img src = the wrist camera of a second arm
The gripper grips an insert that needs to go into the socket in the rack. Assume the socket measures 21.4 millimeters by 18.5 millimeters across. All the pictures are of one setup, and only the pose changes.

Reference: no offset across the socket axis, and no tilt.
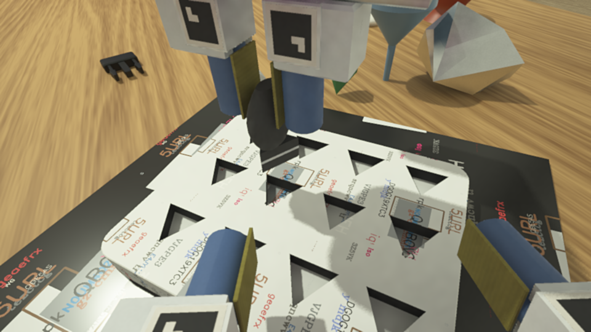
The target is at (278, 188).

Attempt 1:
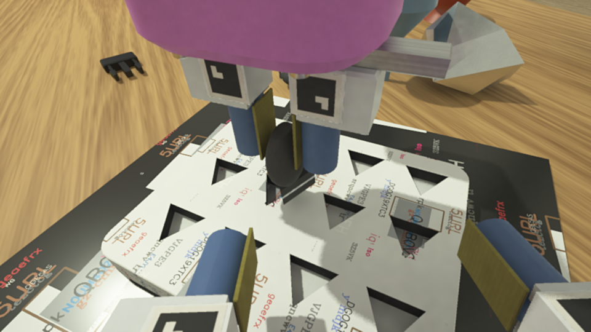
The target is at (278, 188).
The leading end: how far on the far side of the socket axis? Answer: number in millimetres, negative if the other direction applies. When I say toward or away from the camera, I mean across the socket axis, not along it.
-5
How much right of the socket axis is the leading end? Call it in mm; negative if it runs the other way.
7
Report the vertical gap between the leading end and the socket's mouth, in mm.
5

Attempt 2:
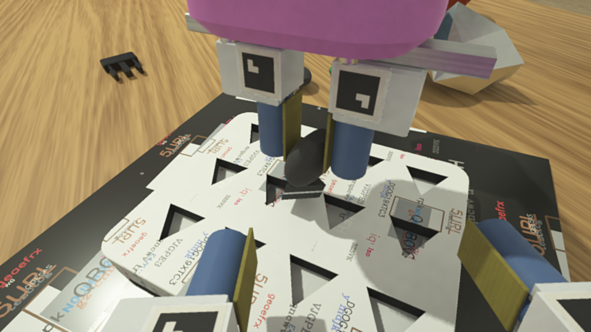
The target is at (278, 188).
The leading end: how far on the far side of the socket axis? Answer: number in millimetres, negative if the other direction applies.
-7
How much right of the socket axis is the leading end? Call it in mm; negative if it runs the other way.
9
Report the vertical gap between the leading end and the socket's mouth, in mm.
5

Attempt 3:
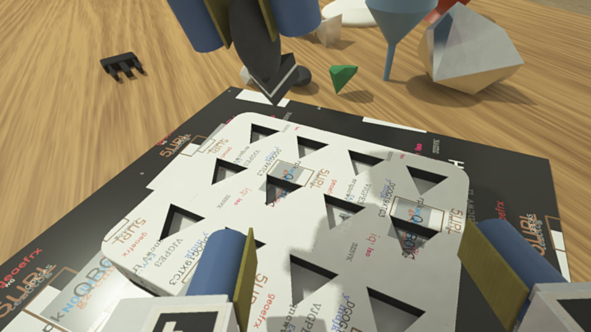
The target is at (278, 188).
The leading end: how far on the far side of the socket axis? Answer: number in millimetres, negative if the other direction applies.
4
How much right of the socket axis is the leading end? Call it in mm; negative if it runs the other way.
4
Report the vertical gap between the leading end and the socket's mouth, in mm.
51
